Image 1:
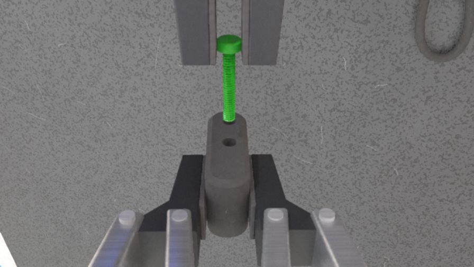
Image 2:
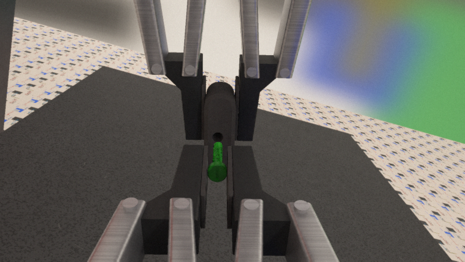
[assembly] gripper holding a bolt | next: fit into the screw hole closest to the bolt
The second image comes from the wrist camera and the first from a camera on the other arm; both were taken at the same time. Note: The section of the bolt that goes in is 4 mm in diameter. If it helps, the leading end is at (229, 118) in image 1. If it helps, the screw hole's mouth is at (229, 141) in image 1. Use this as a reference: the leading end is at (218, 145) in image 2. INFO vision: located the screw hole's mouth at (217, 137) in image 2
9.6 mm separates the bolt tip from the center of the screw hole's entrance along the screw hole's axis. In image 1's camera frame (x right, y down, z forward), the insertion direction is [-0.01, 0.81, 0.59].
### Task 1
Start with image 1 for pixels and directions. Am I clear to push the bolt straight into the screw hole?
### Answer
Yes. It's lined up and straight, so slide it straight in.

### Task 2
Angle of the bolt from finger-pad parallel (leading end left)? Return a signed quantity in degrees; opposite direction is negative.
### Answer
0

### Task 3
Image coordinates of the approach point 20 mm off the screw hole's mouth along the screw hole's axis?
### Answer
(229, 91)

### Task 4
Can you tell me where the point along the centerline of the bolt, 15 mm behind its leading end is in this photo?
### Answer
(229, 78)

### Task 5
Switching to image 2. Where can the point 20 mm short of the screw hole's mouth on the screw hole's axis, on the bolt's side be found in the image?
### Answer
(217, 154)

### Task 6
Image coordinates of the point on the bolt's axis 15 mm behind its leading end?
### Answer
(217, 159)

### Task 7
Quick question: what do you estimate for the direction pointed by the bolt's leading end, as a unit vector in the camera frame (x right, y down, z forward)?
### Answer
[-0.02, -0.34, 0.94]

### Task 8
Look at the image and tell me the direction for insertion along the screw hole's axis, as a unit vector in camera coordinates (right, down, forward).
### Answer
[-0.03, -0.35, 0.94]

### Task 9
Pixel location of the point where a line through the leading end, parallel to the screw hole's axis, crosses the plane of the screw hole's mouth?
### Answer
(218, 138)

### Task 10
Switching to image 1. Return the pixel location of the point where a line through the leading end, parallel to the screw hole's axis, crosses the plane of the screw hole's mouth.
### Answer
(229, 141)

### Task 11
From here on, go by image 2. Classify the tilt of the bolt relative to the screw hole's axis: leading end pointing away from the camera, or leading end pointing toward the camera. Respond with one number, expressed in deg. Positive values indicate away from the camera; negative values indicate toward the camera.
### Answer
0

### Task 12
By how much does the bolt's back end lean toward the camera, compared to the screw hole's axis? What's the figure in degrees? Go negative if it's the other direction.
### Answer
0
